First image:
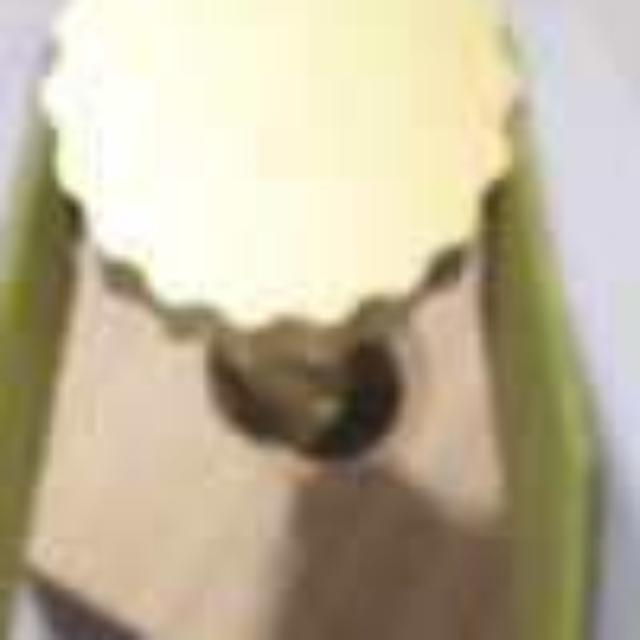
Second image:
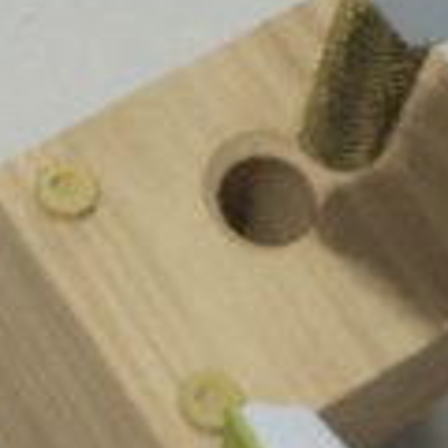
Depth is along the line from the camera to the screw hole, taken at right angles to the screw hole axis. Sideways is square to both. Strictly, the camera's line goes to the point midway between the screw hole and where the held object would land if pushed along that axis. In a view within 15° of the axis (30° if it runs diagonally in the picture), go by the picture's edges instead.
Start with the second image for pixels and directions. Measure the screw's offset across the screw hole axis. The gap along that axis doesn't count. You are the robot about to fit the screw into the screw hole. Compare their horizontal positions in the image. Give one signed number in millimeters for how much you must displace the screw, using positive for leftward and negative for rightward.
+2.4 mm
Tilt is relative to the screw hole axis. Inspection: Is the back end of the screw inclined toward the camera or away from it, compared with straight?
The back end is inclined 3.8° away from the camera.
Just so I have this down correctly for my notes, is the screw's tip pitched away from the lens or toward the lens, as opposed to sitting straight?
Toward
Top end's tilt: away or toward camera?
away
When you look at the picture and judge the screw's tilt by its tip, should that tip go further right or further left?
The tip should go further left.
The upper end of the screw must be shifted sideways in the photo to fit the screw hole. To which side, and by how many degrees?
Right, 5.1°
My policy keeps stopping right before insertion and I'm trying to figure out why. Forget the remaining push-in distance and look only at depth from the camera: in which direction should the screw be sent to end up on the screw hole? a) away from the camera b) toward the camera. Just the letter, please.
a
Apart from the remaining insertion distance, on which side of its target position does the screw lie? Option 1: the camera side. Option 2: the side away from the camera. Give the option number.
1
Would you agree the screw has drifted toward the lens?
Yes
